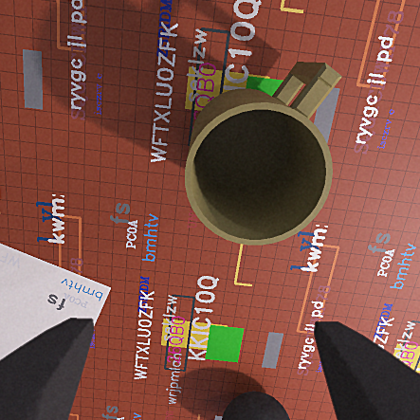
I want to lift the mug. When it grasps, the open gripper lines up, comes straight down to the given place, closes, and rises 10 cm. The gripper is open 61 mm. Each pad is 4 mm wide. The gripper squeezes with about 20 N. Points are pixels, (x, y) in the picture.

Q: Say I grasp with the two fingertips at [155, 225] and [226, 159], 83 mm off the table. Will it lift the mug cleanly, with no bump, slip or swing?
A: Yes.
